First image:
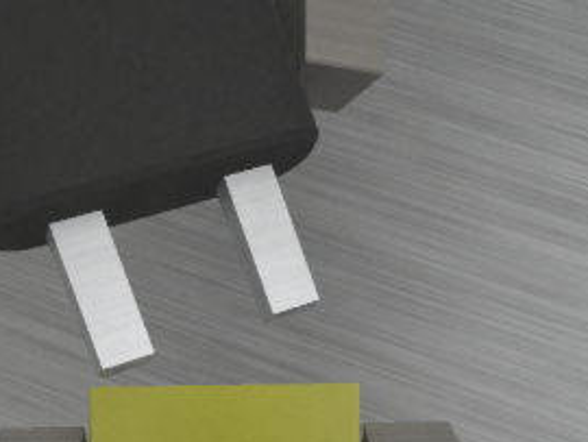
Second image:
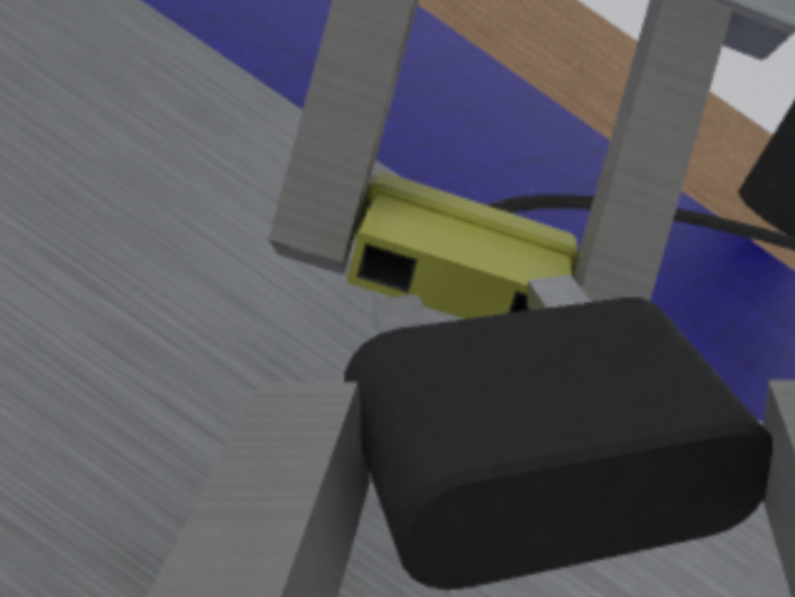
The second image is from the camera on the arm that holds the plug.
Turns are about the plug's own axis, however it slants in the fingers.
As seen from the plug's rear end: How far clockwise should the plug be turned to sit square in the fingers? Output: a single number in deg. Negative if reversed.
-3
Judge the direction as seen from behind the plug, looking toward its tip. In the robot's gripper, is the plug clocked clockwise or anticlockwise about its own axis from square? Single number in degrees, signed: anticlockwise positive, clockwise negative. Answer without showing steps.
-3
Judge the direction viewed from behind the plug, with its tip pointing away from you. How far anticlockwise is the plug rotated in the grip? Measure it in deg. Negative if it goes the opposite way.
-3
